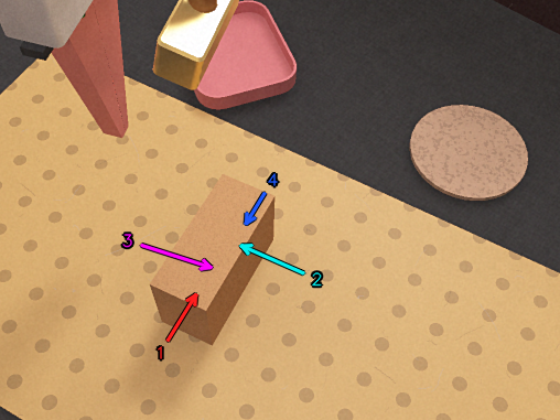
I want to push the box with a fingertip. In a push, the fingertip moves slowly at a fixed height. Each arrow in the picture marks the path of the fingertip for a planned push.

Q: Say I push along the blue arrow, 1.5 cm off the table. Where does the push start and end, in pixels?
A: From [264, 193] to [246, 223]

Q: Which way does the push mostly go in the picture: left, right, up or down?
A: down

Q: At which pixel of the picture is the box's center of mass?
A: [217, 259]

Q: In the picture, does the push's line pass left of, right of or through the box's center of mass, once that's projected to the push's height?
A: Through it

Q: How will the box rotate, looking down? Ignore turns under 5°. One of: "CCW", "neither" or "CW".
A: neither
